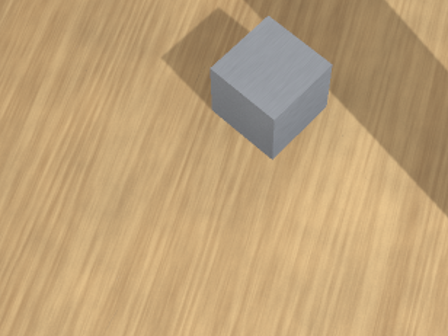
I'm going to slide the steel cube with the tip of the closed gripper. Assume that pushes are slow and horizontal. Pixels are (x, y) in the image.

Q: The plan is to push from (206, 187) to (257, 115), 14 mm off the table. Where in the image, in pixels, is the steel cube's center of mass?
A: (270, 88)

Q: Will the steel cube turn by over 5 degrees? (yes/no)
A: no
